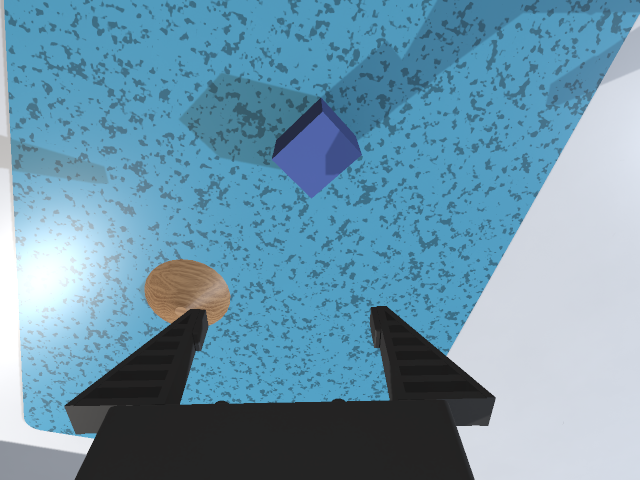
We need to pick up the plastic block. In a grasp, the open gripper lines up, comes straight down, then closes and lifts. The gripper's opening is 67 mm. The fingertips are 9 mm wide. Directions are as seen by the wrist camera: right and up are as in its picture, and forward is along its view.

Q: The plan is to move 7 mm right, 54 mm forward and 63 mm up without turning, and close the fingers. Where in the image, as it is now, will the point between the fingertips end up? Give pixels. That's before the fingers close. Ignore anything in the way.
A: (309, 180)

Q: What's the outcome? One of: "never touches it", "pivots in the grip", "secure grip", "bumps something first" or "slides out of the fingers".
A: slides out of the fingers

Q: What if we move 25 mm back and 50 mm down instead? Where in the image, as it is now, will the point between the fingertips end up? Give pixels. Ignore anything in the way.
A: (284, 467)

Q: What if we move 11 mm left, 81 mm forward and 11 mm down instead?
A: (280, 310)

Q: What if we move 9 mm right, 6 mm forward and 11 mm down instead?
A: (311, 339)

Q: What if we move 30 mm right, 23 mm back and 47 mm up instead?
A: (366, 196)
